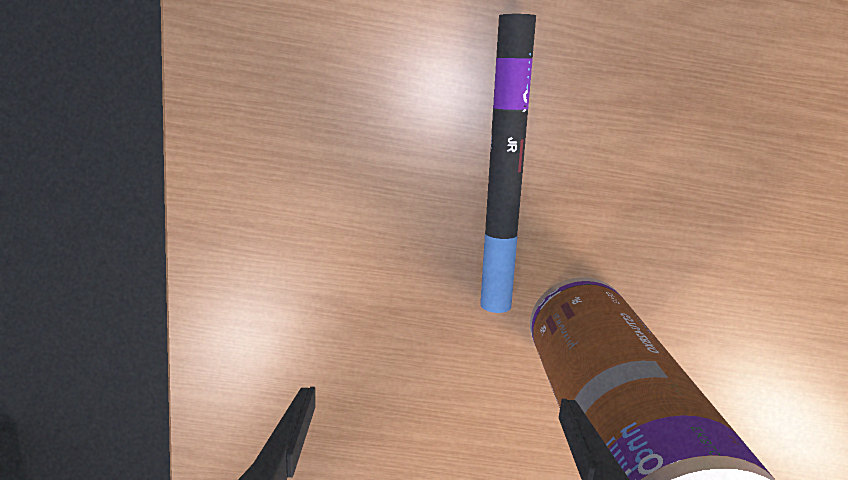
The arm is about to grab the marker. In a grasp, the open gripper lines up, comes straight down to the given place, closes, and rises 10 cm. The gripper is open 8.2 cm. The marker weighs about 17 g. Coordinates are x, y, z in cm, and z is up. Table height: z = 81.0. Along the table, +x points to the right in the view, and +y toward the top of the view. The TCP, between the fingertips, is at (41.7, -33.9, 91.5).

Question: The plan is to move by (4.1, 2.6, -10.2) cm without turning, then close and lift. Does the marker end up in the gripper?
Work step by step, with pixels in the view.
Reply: Open fingertips: (434, 227) and (594, 235)
Their height above the table: 0.4 cm
Way in: clear.
The fingers overlap it by 1.3 cm from their tips.
Width at the pads: 1.6 cm
Once gripped, the pads press on it head-on.
Weight: about 17 g
Center of mass: (505, 175), 3.0 cm horizontally from the middle of where it's gripped
The pads can hold that.
Answer: Yes.

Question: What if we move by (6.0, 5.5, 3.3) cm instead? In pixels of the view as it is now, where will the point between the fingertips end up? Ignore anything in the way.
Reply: (695, 296)

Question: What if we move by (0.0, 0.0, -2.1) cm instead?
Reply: (436, 366)
